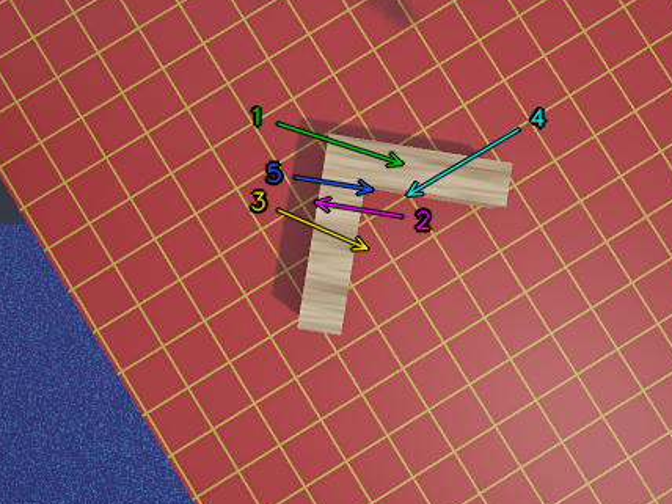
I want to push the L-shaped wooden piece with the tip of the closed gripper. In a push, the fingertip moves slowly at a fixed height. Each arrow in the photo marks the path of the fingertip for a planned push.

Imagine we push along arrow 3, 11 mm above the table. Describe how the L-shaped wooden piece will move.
It slides, and turns counterclockwise by about 25° (seen from above).
